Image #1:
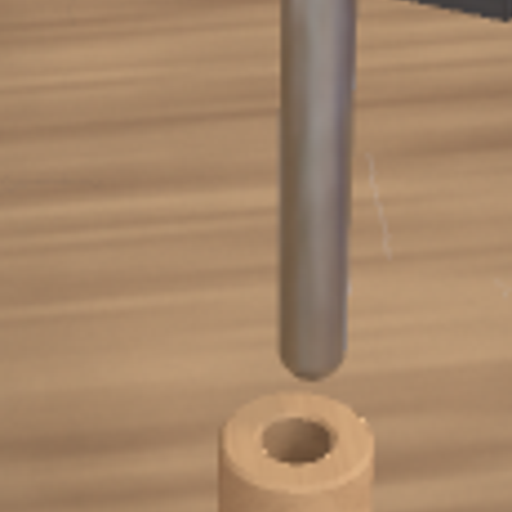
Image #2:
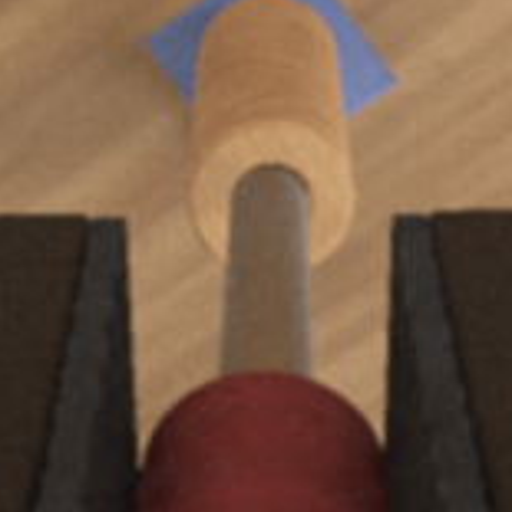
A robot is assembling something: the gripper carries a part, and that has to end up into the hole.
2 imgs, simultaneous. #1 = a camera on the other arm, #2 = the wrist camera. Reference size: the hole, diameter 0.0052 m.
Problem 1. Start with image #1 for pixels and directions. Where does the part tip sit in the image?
(311, 374)
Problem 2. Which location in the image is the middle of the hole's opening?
(296, 437)
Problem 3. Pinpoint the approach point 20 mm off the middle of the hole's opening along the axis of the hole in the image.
(301, 192)
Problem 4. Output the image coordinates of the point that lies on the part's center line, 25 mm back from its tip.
(318, 48)
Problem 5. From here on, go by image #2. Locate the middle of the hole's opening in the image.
(270, 202)
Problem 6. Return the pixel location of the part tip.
(268, 190)
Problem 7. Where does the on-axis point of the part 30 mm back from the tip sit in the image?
(264, 427)
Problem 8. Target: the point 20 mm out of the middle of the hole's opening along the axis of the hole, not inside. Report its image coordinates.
(273, 345)
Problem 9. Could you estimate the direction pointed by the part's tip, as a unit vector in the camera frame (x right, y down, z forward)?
[0.04, -0.50, 0.86]
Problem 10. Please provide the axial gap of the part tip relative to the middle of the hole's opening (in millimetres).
3.8 mm
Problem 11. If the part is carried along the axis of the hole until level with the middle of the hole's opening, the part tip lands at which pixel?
(268, 167)
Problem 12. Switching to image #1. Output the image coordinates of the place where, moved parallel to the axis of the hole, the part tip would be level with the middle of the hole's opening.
(310, 417)
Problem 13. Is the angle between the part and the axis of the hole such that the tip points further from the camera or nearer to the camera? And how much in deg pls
nearer, 1 deg
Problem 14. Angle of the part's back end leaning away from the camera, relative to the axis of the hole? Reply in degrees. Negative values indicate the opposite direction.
1
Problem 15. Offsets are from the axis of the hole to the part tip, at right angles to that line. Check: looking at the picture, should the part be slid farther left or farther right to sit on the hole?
Farther left
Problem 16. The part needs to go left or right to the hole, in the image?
Left
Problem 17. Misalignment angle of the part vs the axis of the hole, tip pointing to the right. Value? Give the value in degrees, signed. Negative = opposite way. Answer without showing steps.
0
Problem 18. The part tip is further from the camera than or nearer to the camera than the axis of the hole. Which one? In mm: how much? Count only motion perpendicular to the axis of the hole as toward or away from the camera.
further, 2.3 mm
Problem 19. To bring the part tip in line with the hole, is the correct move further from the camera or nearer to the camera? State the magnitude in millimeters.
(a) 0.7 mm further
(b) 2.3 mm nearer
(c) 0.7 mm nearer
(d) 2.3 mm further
b
